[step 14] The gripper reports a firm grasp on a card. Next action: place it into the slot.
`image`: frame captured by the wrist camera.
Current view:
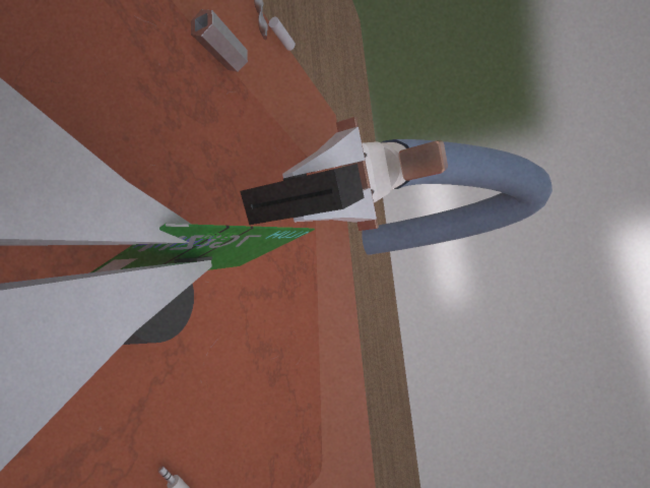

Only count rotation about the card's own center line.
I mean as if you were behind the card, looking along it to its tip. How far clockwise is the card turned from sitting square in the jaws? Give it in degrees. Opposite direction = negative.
-19
